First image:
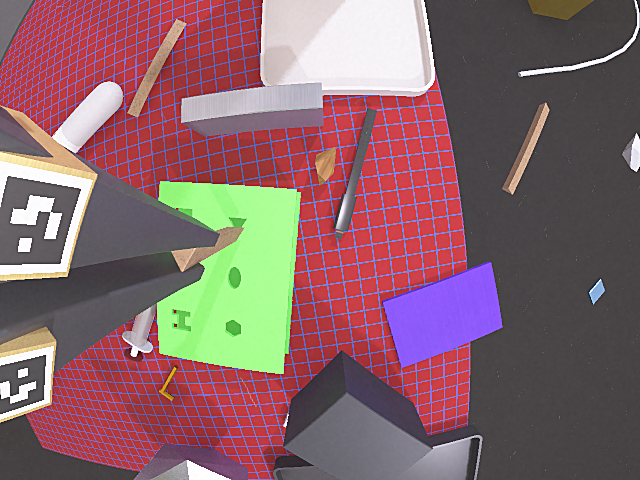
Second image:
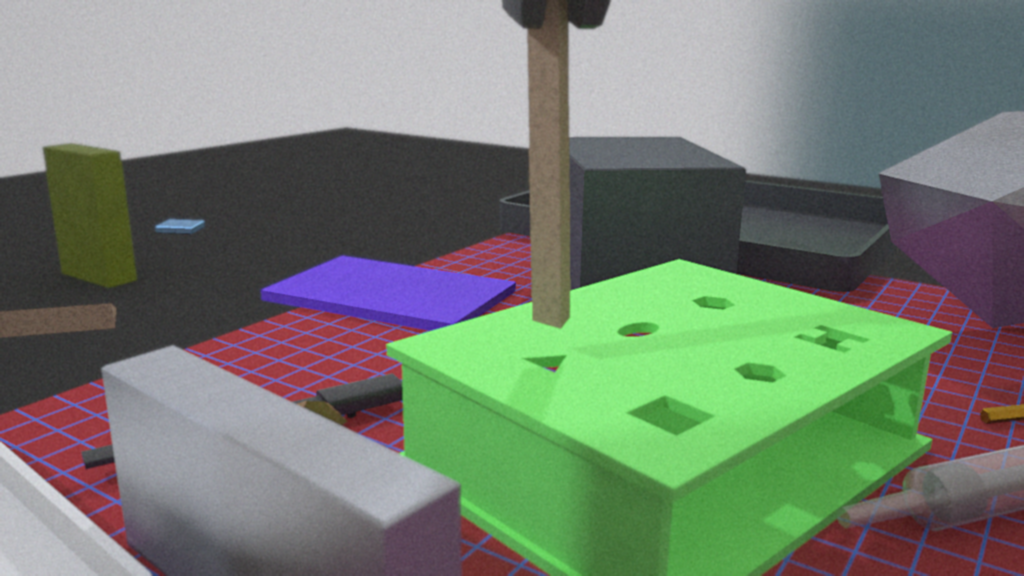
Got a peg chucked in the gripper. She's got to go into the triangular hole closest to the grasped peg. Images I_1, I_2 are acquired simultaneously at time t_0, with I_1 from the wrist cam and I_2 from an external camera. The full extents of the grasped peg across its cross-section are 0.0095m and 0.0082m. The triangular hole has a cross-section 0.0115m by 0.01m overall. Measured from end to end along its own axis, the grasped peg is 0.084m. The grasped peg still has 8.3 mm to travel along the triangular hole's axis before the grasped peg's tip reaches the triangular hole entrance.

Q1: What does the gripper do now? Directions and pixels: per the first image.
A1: Swing the peg's rear end 3° away from the viewer, pivoting on its leading end. Shift the peg 4.5 mm toward the top of the picture and 0.8 mm away from the viewer. Then slide it straight in.
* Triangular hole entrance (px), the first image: (237, 223)
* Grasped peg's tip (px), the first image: (236, 231)
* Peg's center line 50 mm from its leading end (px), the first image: (212, 242)
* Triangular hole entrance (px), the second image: (547, 361)
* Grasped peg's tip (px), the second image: (554, 322)
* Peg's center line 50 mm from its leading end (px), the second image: (552, 106)
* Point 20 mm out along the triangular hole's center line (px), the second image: (549, 280)
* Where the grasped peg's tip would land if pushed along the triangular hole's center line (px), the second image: (553, 354)
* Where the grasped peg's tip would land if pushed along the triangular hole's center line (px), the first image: (240, 230)
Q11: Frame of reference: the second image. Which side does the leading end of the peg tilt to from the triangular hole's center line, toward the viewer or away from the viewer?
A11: Toward
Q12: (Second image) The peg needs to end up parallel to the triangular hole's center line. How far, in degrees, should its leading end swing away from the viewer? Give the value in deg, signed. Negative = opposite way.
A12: 3
